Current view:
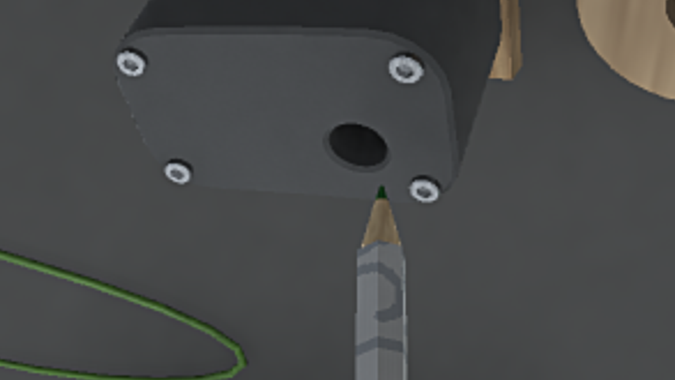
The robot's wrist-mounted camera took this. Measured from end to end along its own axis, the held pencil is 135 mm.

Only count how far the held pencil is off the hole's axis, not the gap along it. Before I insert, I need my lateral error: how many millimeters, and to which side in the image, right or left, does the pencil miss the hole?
6 mm, right
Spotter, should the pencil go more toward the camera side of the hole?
No
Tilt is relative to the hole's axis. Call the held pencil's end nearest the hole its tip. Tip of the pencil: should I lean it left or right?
Right.
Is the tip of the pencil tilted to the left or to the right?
The tip is tilted to the left.
